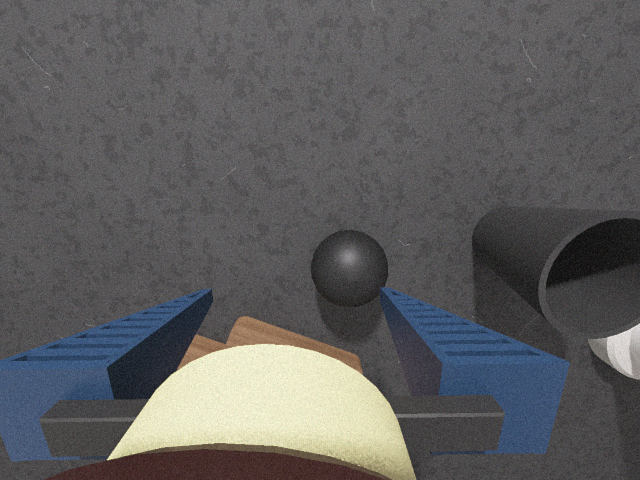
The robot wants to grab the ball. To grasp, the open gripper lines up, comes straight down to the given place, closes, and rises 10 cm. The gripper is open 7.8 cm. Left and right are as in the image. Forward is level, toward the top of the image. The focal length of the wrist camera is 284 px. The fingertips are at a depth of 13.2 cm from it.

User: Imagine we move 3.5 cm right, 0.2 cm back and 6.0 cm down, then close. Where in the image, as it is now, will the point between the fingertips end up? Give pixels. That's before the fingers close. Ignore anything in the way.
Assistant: (355, 256)

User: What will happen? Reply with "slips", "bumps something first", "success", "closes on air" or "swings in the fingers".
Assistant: success

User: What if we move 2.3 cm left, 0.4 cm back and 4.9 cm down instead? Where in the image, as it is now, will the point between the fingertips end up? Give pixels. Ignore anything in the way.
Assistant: (265, 265)

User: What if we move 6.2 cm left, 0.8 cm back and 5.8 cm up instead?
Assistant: (58, 415)

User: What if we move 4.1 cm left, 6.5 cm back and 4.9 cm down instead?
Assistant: (244, 348)

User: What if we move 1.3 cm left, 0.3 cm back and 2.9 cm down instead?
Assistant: (277, 275)
